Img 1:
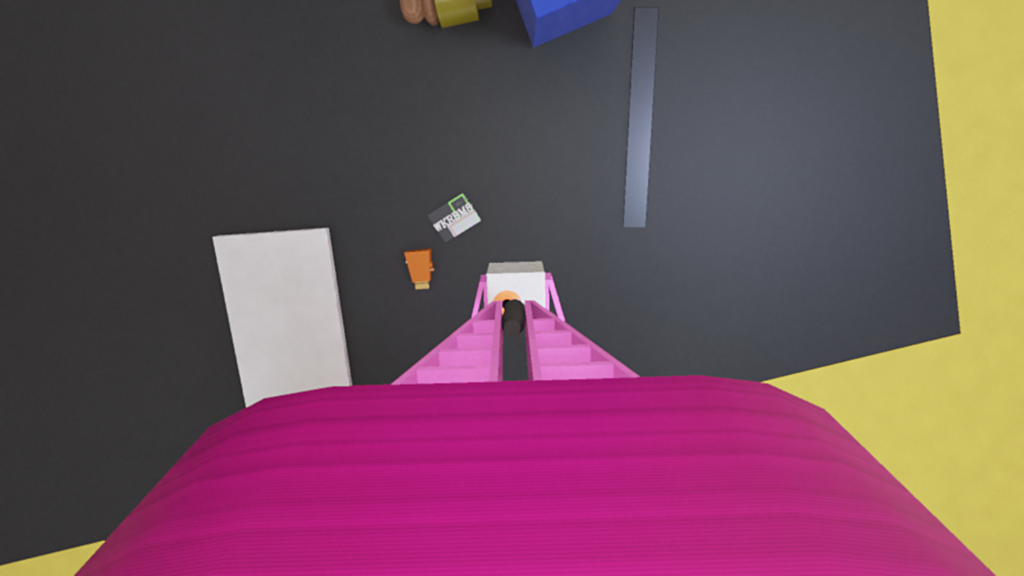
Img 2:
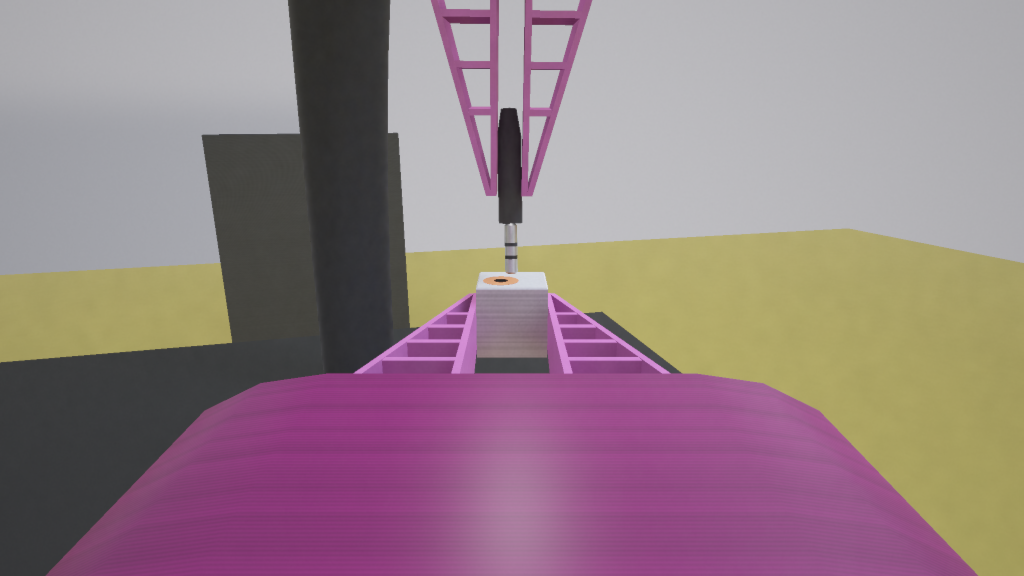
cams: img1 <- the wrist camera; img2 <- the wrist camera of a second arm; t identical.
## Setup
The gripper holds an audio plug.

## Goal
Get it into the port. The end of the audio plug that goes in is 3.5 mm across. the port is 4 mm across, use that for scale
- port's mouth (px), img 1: [507, 304]
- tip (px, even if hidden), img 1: [516, 302]
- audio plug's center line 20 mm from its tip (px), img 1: [514, 312]
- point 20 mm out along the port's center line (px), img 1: [506, 321]
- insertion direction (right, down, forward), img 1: [0.01, -0.23, 0.97]
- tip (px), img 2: [511, 273]
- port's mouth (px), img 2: [500, 280]
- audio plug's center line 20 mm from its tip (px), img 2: [510, 201]
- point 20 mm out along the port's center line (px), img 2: [500, 208]
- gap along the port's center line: 1.8 mm
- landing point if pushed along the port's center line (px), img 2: [511, 279]
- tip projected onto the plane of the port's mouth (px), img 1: [516, 301]

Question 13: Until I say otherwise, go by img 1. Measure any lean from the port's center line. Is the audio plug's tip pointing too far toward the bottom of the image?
Yes

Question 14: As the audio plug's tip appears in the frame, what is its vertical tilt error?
Tip tilted down

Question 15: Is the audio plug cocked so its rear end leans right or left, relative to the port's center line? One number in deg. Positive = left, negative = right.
1

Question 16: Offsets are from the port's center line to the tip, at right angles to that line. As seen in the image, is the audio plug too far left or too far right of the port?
Too far right

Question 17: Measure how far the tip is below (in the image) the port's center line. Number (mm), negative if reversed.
-1.1

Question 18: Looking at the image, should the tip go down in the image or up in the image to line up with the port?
down
